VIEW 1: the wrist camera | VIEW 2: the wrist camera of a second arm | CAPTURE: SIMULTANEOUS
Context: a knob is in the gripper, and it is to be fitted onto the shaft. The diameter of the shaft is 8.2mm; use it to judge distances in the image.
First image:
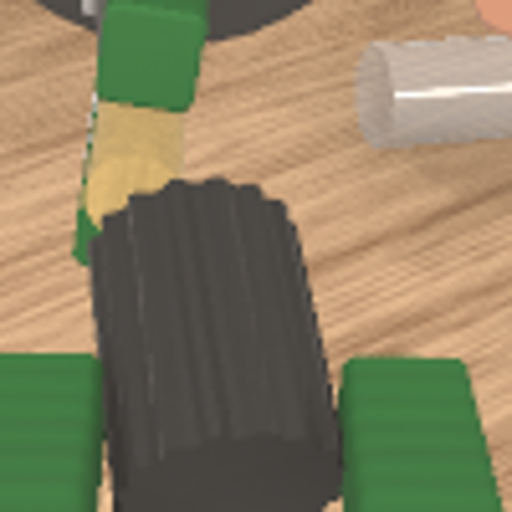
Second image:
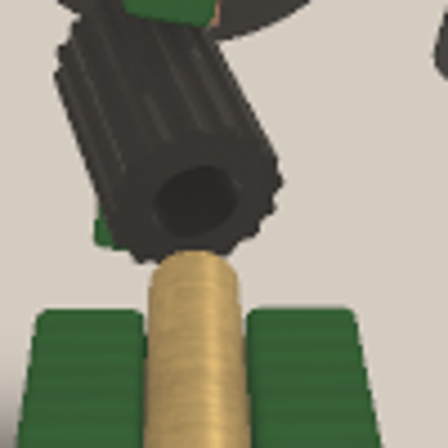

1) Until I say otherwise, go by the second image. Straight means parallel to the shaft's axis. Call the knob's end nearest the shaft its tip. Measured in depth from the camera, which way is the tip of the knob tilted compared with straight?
Away from the camera
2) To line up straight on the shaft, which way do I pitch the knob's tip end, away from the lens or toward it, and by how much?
Toward the lens, 12°
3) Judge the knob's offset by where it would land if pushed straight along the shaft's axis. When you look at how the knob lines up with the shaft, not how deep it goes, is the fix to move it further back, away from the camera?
Yes
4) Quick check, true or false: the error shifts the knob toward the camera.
True
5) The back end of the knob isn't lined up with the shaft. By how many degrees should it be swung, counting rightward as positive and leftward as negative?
+16°
